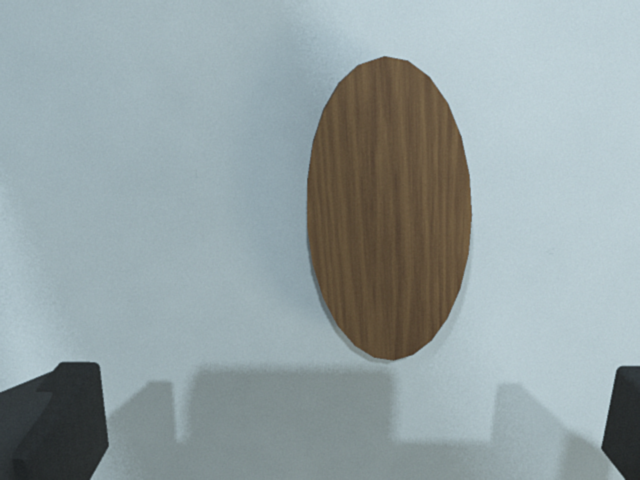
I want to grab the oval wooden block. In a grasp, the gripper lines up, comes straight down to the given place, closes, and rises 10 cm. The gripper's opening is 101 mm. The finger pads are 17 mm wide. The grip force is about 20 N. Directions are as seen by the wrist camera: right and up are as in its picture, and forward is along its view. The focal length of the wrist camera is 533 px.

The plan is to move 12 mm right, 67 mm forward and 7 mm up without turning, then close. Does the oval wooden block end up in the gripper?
Yes.
